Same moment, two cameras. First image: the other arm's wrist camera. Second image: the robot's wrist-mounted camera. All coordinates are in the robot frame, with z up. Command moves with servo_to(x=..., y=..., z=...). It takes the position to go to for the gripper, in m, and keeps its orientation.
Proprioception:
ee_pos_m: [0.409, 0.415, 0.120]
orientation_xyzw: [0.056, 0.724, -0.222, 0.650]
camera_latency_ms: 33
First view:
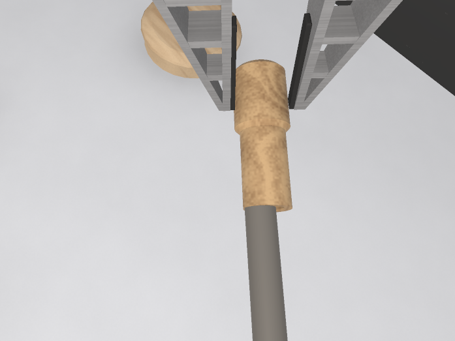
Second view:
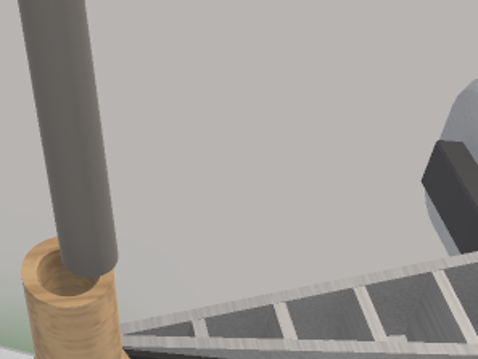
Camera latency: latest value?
33 ms
